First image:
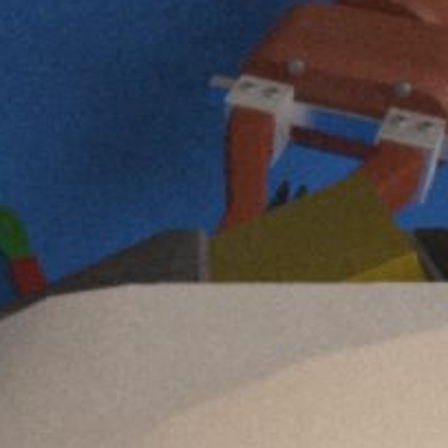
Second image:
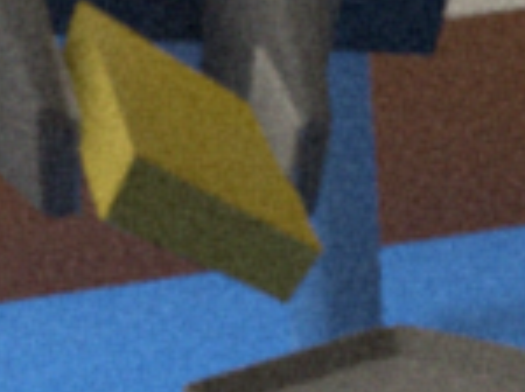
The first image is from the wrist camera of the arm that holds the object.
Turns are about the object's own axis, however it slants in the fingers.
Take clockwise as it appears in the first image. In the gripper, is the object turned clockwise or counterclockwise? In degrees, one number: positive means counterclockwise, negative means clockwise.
25
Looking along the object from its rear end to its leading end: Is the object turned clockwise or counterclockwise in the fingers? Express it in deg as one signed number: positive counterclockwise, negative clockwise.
25
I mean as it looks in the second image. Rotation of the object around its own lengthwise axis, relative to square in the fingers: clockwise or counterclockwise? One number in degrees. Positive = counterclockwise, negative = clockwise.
-25
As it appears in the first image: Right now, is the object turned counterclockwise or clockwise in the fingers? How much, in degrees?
counterclockwise, 25°
